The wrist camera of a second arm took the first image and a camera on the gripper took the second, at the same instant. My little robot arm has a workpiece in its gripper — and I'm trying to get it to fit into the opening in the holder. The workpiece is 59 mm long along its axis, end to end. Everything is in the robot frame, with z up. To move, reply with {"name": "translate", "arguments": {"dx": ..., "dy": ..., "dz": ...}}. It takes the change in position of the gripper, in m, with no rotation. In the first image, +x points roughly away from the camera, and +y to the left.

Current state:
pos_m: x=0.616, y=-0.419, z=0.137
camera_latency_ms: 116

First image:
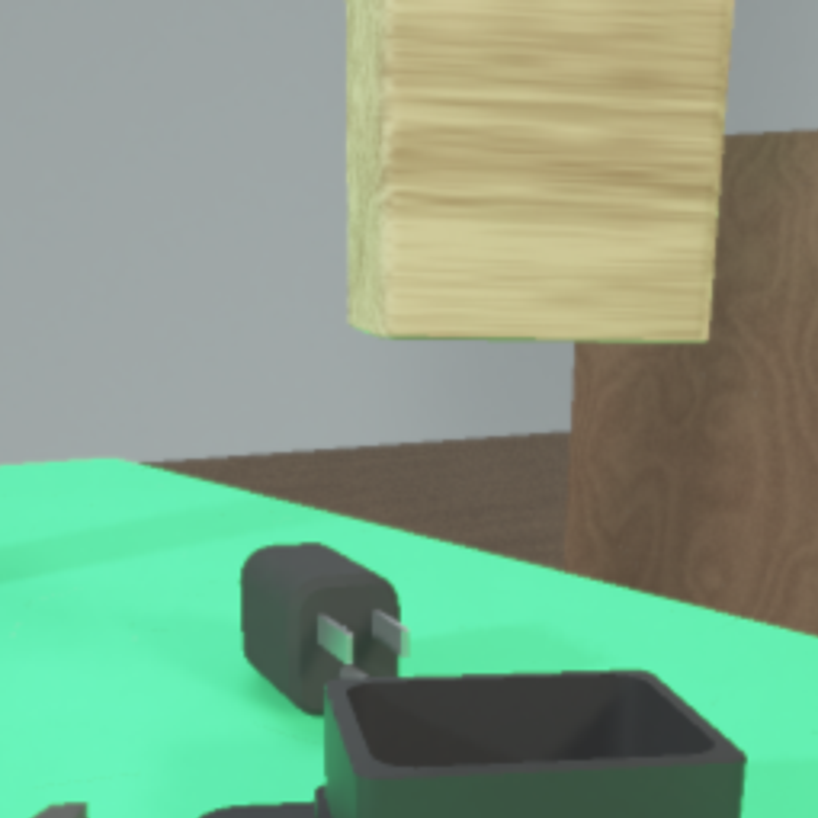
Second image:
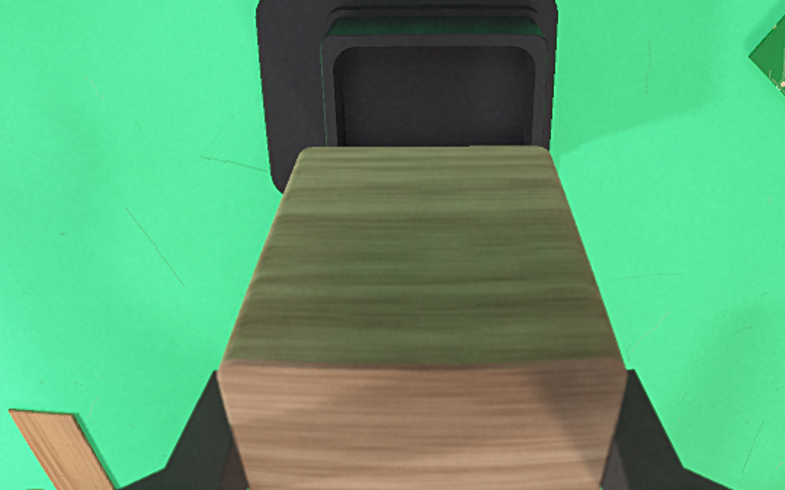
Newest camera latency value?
116 ms
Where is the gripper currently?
x=0.616, y=-0.419, z=0.137
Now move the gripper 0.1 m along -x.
{"name": "translate", "arguments": {"dx": -0.100, "dy": 0.000, "dz": 0.000}}
